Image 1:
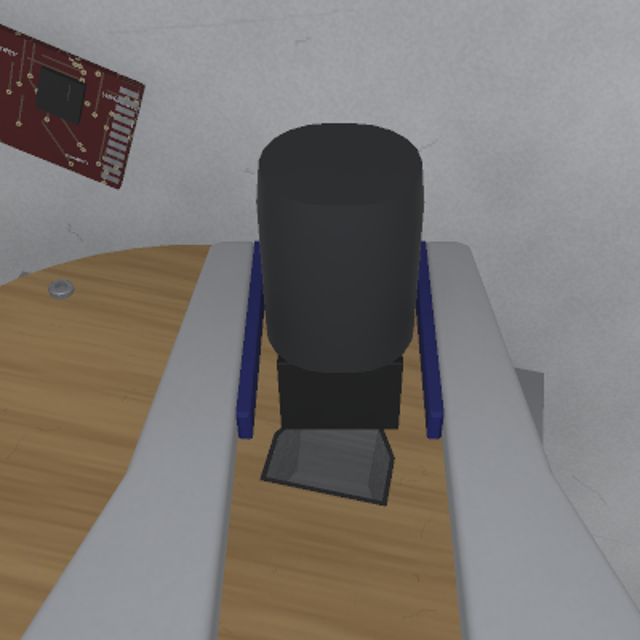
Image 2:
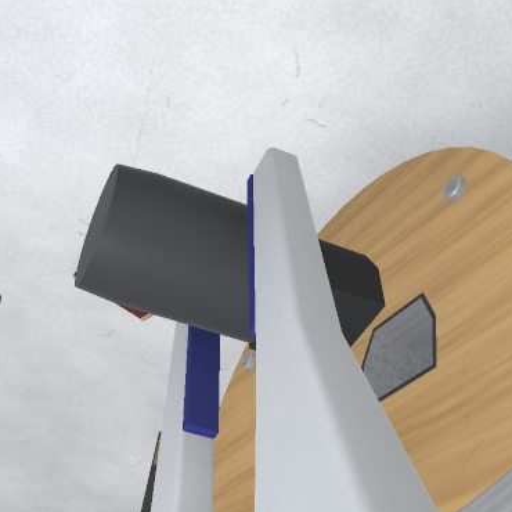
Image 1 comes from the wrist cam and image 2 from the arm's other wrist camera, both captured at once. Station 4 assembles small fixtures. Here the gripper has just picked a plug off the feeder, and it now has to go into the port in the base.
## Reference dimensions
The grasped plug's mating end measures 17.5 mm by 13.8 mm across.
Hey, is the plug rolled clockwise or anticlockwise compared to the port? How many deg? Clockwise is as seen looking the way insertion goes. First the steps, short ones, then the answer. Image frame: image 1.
Across its tip, its midline runs from (283, 394) to (396, 394)
Matched to the port, that would run from (285, 387) to (395, 402)
So it's rolled about 10° anticlockwise
Final answer: anticlockwise, 10 degrees

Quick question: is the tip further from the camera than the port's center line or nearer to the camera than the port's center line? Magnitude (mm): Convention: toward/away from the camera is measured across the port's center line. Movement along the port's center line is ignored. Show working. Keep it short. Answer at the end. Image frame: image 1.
Image 1: tip at (340, 394), port at (332, 453)
Image 2: tip at (352, 309), port at (396, 350)
Let g be the gap along the axis, d the offset away from image 1's camera, and s the offset to the right in image 1
s ≈ -0.1 mm
In image 1 it looks 9.0 mm out along the axis: 0.64 g + 0.77 d = 9.0
In image 2 it looks -3.1 mm across the axis (down is positive): -0.71 d - 0.7 s = -3.1
Solving: g = 8.7 mm, d = 4.5 mm
Final answer: further, 4.5 mm

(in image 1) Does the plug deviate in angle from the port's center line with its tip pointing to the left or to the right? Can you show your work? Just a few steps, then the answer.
Tip at (340, 394)
30 mm back along its center line: (340, 248)
If it were straight, that would be at (361, 240)
The difference has a component of 19.7 px to the left
At about 7.5 px/mm, that's 19.7 / 7.5 = 2.6 mm
Its tail end leans asin(2.6 / 30) = 5° that way, so its tip points to the right
Final answer: right

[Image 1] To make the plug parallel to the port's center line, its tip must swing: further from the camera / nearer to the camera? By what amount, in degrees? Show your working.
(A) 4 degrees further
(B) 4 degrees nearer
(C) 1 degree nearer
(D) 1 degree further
If it were straight, the plug would be seen about 44° from end-on
It's seen about 40° from end-on
Its tail end leans 44 - 40 = 4° nearer to the camera, so its tip points further from the camera
Final answer: B

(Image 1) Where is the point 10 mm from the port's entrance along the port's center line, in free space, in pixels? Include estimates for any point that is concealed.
(338, 410)

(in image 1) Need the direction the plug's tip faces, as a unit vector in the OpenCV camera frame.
[-0.01, 0.73, 0.68]

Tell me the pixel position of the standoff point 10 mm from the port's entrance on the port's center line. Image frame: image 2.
(346, 327)

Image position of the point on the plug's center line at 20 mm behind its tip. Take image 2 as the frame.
(242, 273)

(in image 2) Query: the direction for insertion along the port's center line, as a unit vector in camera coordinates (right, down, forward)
[0.87, 0.40, 0.30]

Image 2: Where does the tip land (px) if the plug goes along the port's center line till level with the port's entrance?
(395, 329)

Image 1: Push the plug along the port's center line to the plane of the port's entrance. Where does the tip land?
(334, 432)
